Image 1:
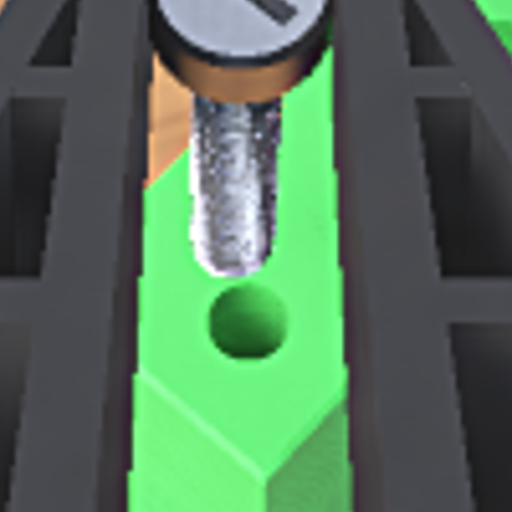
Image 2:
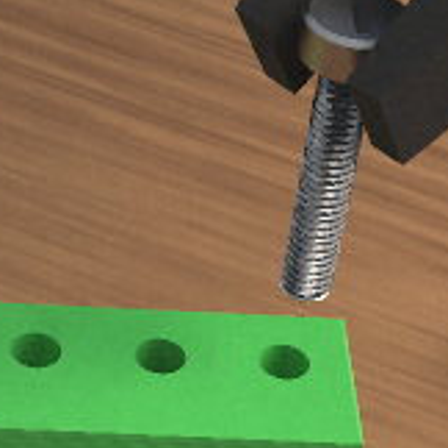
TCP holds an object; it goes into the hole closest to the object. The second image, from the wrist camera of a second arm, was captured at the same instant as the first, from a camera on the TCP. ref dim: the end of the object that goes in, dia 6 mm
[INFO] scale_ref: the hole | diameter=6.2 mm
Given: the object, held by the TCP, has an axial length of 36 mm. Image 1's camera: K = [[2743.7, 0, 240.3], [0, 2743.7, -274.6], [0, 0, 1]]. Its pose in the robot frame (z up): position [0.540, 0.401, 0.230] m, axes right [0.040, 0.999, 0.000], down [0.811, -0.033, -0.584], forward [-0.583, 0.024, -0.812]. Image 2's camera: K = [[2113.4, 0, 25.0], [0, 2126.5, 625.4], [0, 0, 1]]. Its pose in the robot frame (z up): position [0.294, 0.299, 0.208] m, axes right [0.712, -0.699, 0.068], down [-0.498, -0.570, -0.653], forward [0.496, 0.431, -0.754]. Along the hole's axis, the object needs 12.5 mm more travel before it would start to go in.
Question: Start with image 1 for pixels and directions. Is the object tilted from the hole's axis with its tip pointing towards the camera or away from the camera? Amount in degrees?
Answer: 0°
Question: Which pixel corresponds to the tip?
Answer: [232, 241]
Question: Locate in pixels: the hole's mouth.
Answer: [248, 321]
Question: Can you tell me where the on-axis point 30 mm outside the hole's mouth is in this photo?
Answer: [249, 133]
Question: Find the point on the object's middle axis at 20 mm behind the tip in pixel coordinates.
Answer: [237, 106]
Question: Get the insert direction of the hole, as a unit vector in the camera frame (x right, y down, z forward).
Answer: [0.00, 0.58, 0.81]
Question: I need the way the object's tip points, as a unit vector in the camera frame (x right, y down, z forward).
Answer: [-0.02, 0.59, 0.81]
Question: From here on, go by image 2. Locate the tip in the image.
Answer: [305, 287]
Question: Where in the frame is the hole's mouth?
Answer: [284, 361]
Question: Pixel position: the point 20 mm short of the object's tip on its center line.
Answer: [333, 141]
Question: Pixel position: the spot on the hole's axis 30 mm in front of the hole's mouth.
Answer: [328, 155]
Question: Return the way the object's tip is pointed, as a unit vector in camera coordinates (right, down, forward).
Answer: [-0.06, 0.66, 0.75]
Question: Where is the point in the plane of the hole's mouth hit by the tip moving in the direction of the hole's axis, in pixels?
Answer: [287, 368]
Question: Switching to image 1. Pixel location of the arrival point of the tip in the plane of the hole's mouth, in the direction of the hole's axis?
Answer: [233, 314]
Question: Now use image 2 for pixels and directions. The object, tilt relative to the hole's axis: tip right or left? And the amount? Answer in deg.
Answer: 1° right
